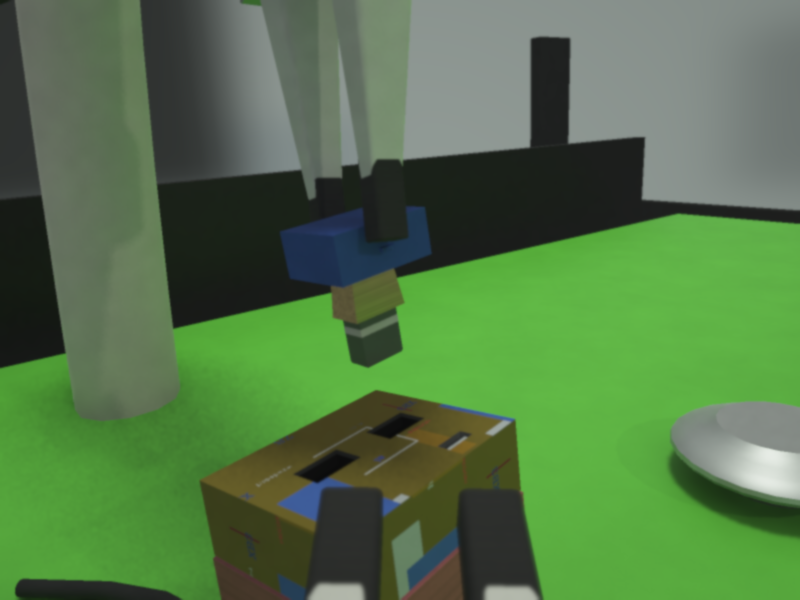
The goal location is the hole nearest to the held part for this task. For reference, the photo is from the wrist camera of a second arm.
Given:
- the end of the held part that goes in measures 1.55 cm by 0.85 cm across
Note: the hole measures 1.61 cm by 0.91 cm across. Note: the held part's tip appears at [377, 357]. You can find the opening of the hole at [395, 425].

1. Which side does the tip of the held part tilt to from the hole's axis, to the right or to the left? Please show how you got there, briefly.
Tip at [377, 357]
30 mm back along its center line: [361, 269]
If it were straight, that would be at [366, 266]
The difference has a component of 4.6 px to the left
At about 3.19 px/mm, that's 4.6 / 3.19 = 1.4 mm
Its rear end leans asin(1.4 / 30) = 3° that way, so its tip points to the right
=> Right
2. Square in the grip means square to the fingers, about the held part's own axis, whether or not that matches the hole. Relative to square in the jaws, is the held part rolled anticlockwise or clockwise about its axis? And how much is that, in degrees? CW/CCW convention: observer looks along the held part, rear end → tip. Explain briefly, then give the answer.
Across its tip, its midline runs from [360, 365] to [393, 348]
Square in the fingers, that would run from [358, 364] to [396, 349]
So it's rolled about 10° anticlockwise
=> Anticlockwise, 10°
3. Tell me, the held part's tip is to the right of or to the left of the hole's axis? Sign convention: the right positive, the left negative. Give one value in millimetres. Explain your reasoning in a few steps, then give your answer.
Tip at [377, 357], hole at [395, 425]
Gap along the axis ≈ 24.6 mm
Pushed straight in, it lands at [386, 426]
Its miss has a component of 9.5 px to the left
Scale that way ≈ 2.98 px/mm
Offset = 9.5 / 2.98 = 3.2 mm
=> -3.2
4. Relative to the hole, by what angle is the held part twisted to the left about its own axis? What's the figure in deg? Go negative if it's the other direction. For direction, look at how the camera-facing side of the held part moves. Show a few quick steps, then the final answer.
Across its tip, its midline runs from [360, 365] to [393, 348]
Matched to the hole, that would run from [362, 366] to [391, 348]
So it's rolled about 8° to the left
=> 8
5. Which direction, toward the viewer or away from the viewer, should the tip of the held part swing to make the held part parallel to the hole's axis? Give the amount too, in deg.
Toward, 4°
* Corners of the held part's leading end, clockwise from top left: [352, 363], [386, 346], [402, 351], [368, 368]
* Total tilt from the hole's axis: 5°
